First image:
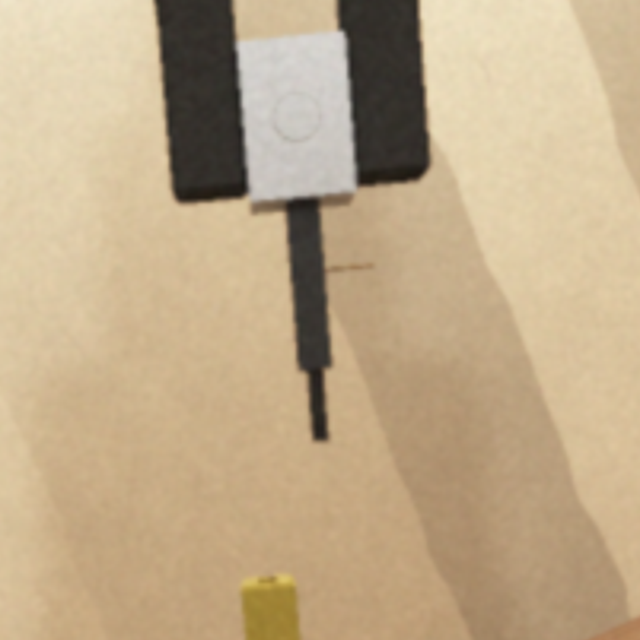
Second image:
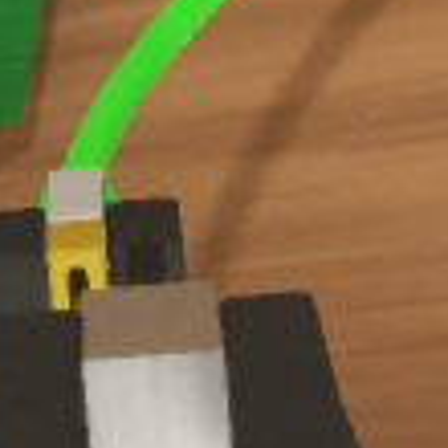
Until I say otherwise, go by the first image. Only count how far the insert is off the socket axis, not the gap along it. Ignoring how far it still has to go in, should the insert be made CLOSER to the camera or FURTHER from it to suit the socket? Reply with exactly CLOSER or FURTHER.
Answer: CLOSER
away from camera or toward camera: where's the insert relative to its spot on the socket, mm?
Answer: away from camera, 7.3 mm
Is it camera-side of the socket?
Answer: No.
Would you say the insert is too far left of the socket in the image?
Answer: No
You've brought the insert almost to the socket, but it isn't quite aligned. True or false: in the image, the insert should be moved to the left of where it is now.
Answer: True
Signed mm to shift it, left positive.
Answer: 5.9 mm
